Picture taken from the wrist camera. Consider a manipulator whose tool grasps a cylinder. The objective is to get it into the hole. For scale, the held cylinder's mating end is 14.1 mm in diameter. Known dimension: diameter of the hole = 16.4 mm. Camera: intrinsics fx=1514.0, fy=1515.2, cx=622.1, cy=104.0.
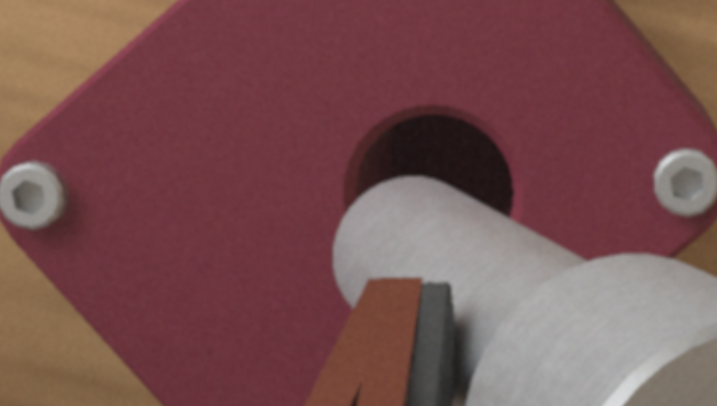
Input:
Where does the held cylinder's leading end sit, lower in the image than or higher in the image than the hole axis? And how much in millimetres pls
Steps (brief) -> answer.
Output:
Tip at (405, 249), hole at (433, 194)
Gap along the axis ≈ 16.4 mm
Pushed straight in, it lands at (428, 216)
Its miss has a component of 22.2 px toward the bottom of the picture
Scale that way ≈ 9.61 px/mm
Offset = 22.2 / 9.61 = 2.3 mm
=> Lower, 2.3 mm
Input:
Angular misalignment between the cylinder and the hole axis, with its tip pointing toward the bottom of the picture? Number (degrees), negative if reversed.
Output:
1
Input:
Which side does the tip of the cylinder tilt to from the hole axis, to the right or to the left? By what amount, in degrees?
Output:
Left, 22°
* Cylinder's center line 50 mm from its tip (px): (597, 397)
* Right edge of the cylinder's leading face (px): (460, 245)
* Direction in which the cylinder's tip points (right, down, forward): [-0.37, -0.09, 0.92]
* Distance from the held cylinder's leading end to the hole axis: 2.4 mm
